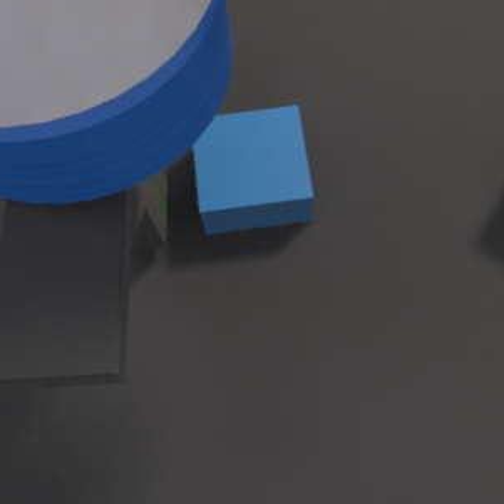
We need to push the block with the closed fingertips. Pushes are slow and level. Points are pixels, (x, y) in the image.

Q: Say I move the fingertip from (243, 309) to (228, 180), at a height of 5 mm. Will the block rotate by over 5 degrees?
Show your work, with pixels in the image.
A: In the image, it goes mostly up.
The center of mass is at (252, 170).
The push's line passes left of the center of mass.
Pushing up, left of the center of mass, turns it clockwise.
Answer: Yes.
